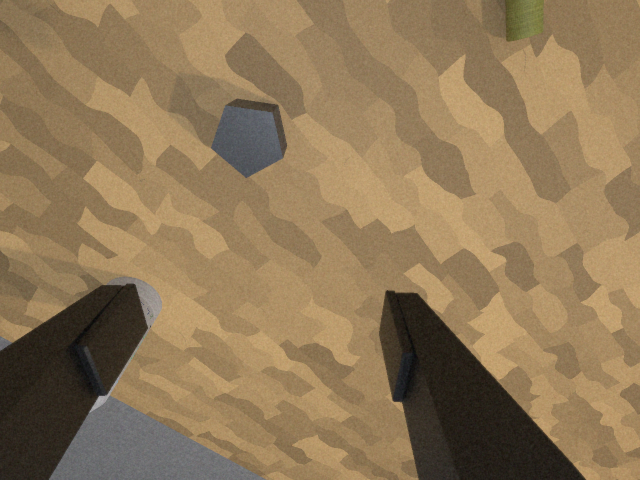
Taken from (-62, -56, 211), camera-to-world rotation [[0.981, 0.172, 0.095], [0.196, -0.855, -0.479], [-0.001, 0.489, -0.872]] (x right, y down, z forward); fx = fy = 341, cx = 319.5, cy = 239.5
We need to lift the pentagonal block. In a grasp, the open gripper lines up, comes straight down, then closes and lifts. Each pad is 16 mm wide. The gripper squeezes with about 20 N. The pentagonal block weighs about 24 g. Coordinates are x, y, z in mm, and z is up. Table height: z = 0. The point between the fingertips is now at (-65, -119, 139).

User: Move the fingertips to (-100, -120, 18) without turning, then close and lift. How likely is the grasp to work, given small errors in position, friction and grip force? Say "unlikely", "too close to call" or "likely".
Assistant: likely

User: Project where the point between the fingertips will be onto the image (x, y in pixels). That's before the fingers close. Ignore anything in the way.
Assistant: (232, 159)

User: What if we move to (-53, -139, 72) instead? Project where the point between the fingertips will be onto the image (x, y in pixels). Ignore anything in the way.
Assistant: (304, 249)

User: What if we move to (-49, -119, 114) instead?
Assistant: (320, 268)
